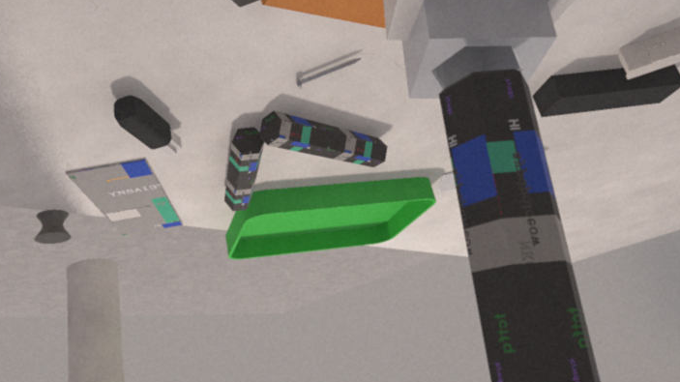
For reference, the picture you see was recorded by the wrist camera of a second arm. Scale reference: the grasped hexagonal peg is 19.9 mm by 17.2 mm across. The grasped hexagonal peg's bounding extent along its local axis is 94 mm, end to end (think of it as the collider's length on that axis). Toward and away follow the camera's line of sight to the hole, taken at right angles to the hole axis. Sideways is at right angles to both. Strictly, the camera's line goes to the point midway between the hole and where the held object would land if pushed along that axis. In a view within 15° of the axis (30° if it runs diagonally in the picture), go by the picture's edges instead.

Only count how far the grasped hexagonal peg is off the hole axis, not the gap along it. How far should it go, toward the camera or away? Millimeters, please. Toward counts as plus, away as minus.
-5.1 mm

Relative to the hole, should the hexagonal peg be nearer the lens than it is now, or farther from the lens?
Farther

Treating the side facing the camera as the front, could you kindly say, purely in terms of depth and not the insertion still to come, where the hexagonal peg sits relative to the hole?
In front of it

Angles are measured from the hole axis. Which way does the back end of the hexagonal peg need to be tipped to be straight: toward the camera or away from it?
The back end needs to be tipped toward the camera.

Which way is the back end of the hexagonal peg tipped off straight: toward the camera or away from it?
The back end is tipped away from the camera.
